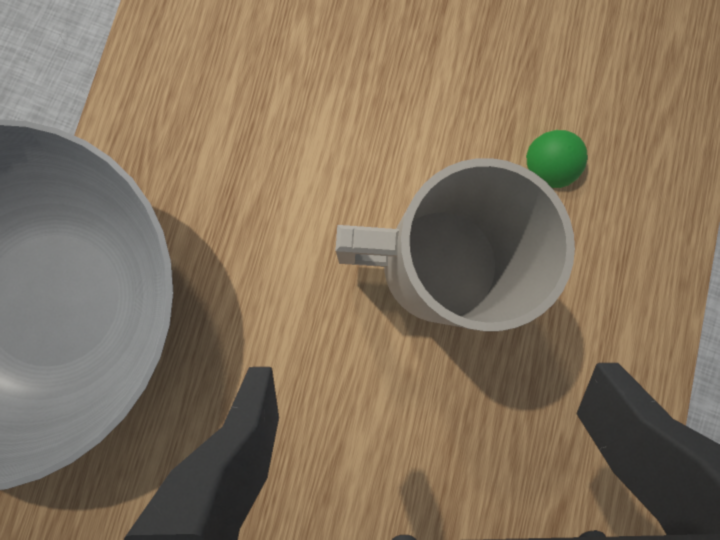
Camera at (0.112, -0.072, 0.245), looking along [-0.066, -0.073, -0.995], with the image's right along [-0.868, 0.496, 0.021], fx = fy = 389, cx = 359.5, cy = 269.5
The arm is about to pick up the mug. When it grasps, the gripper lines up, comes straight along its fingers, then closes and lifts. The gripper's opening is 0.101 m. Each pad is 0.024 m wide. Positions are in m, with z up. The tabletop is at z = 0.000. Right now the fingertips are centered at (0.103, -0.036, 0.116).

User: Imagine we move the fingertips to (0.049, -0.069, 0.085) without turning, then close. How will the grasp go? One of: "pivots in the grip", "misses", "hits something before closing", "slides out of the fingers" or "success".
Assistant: success

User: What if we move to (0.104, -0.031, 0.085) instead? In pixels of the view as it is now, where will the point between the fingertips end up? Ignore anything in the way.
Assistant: (420, 387)

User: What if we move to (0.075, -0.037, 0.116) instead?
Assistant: (503, 345)

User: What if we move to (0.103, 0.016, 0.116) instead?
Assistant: (515, 537)

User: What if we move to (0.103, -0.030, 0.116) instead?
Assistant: (441, 408)
